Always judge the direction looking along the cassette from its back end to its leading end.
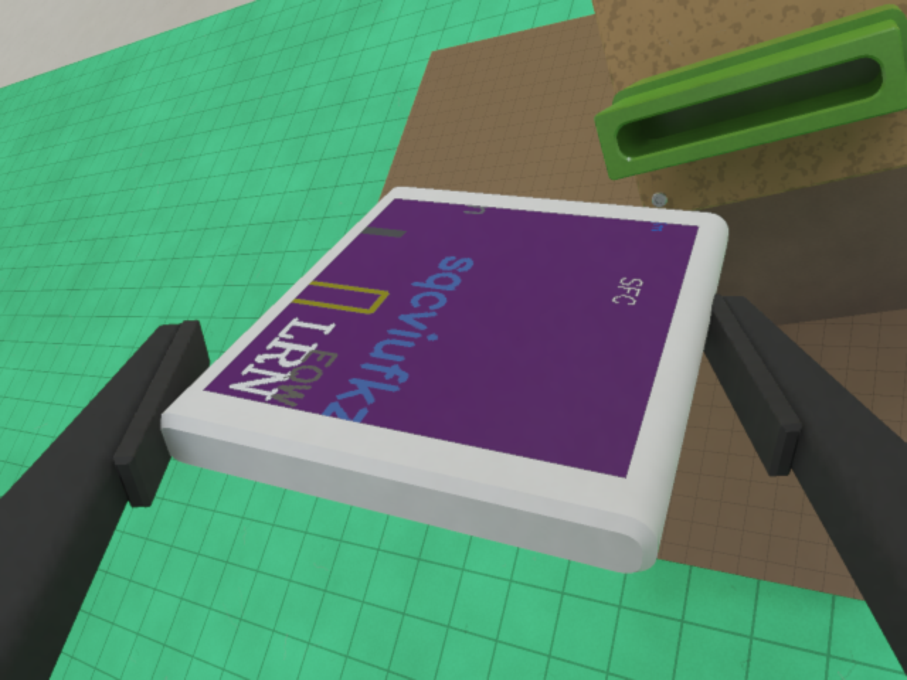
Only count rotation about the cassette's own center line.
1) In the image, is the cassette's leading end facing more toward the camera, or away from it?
away

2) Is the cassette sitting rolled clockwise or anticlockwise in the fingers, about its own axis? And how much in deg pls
3° anticlockwise
